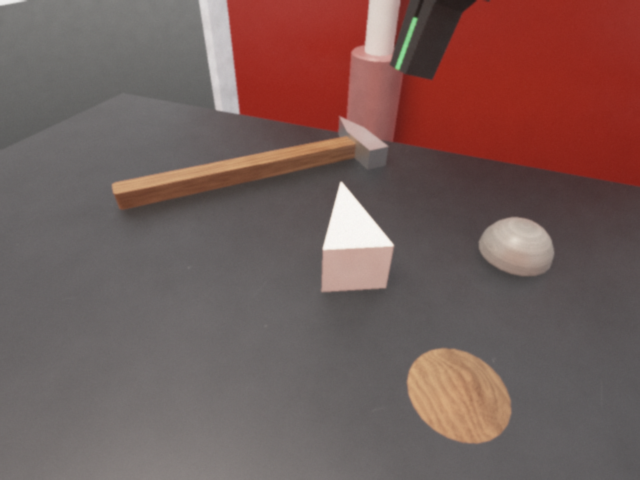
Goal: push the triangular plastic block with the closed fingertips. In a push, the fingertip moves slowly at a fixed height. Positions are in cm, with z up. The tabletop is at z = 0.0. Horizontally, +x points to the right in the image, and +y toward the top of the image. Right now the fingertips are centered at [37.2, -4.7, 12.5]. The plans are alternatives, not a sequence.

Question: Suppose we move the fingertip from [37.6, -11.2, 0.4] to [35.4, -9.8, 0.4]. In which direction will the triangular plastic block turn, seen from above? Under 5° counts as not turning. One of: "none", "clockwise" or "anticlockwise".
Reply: clockwise

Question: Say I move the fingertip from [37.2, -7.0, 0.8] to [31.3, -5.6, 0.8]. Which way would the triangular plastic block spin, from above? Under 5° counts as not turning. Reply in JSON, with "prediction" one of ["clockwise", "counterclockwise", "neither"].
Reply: {"prediction": "counterclockwise"}

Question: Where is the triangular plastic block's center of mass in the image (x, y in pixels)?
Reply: [349, 244]

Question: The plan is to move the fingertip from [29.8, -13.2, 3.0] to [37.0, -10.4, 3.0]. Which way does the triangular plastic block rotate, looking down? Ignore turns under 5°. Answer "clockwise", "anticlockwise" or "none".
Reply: anticlockwise

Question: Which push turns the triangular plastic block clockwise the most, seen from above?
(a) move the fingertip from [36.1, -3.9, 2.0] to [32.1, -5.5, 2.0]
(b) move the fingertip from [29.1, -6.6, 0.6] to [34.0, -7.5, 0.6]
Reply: (b)

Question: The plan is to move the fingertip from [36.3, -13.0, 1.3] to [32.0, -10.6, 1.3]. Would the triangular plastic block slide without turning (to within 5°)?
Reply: No.
